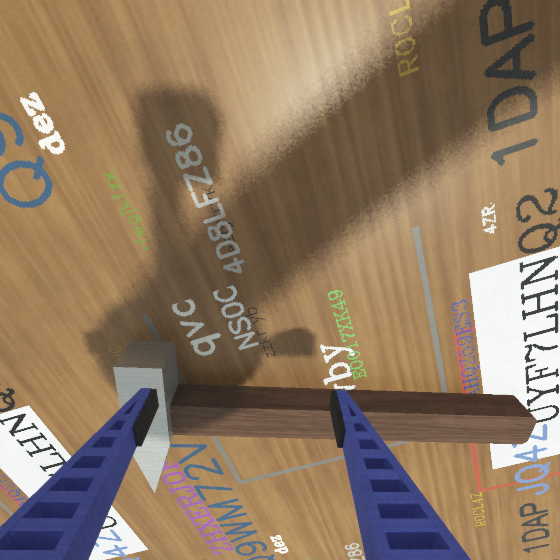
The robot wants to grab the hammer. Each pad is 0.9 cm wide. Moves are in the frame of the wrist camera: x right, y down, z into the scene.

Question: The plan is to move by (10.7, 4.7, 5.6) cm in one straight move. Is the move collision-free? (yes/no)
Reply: yes

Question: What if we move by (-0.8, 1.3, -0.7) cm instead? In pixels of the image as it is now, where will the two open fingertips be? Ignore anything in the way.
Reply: (129, 438) and (310, 439)

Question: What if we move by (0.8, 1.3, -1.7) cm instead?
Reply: (162, 452) and (359, 453)

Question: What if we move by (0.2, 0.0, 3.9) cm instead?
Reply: (189, 370) and (322, 371)

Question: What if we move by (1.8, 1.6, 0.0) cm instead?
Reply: (204, 436) and (375, 437)
